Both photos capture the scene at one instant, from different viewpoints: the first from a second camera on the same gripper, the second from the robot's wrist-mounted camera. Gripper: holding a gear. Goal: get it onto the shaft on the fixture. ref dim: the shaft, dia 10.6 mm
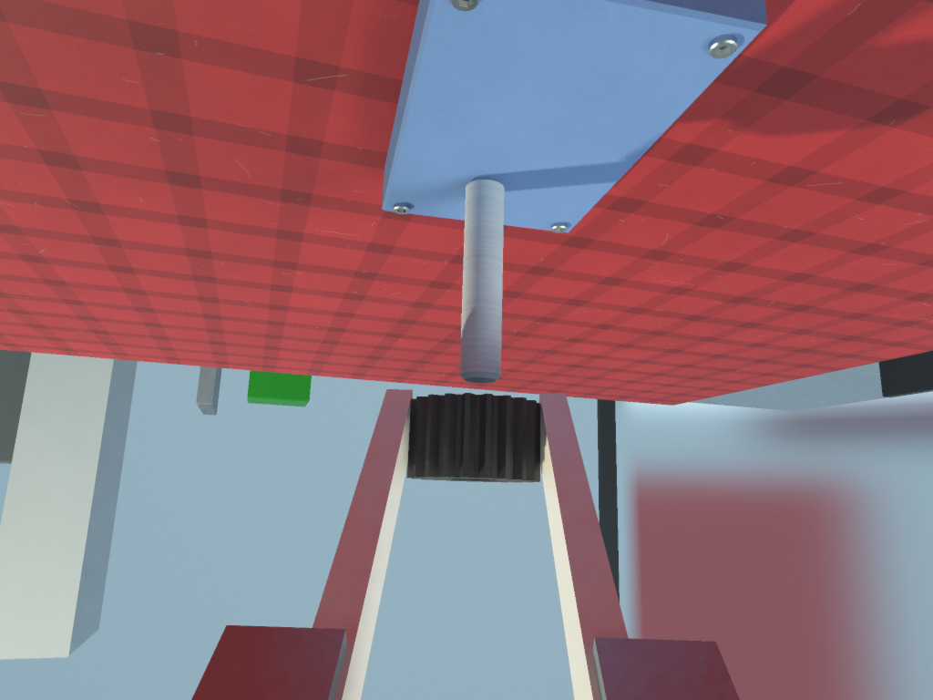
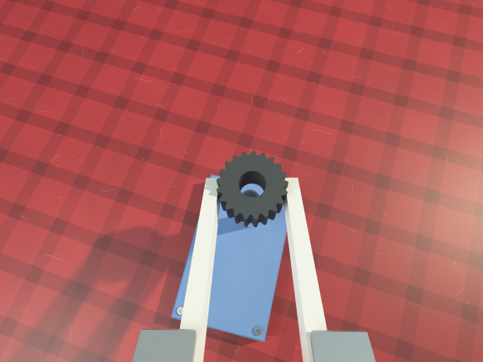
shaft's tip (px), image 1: [480, 380]
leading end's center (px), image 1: [475, 403]
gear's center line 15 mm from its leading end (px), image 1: [473, 463]
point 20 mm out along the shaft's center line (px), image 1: [478, 458]
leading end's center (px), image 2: [252, 195]
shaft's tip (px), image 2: [249, 198]
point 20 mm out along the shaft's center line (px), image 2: [249, 187]
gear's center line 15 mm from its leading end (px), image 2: [252, 186]
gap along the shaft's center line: 6.0 mm
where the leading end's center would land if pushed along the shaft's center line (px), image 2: [252, 198]
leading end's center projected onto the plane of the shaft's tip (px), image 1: [475, 380]
